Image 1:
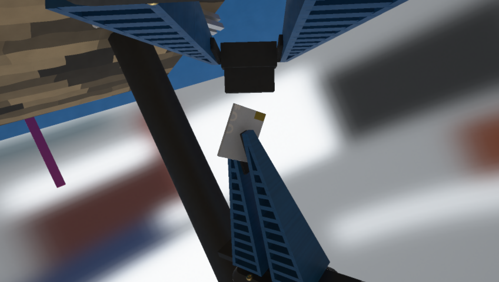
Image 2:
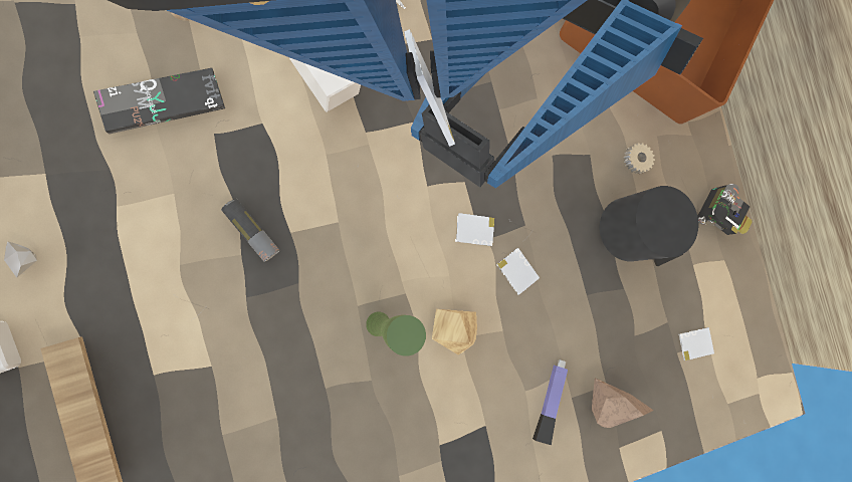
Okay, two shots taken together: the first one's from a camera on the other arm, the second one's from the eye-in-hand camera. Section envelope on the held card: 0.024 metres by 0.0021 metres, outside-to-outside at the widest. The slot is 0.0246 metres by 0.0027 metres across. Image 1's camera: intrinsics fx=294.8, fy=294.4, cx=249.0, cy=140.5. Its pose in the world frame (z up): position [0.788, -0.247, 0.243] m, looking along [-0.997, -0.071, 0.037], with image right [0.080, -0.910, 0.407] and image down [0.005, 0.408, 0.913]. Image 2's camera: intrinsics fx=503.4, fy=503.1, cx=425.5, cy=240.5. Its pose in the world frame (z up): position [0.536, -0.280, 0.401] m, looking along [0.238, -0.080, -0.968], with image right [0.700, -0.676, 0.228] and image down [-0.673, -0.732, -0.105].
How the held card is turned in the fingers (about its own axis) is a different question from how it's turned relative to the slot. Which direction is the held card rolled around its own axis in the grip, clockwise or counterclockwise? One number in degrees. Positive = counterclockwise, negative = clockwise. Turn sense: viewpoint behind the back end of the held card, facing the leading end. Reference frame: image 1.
10

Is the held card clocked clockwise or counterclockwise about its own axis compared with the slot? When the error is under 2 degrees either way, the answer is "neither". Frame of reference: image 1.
clockwise

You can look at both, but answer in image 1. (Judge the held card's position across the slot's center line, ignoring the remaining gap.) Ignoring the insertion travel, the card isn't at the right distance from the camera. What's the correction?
Bring it closer to the camera.

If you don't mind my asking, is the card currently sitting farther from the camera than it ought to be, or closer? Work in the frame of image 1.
farther
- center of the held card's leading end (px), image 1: [250, 108]
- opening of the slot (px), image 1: [249, 92]
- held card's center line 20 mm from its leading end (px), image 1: [240, 140]
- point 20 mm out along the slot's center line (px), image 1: [250, 127]
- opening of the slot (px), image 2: [455, 125]
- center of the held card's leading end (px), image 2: [445, 122]
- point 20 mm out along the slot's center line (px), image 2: [452, 94]
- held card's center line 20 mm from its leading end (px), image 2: [426, 80]
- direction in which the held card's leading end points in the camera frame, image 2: [0.34, 0.49, 0.80]
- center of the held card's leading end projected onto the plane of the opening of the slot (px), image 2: [447, 135]
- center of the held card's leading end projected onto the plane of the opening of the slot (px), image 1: [250, 93]

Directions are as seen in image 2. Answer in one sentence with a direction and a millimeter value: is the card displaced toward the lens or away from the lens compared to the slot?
It is displaced 4 mm toward the lens.

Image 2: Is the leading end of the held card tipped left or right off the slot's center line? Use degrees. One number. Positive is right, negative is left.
14

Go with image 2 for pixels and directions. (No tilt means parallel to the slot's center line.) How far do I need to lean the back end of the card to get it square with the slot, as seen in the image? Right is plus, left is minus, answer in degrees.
14°

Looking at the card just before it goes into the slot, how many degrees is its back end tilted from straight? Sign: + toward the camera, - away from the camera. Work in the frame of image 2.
-14°
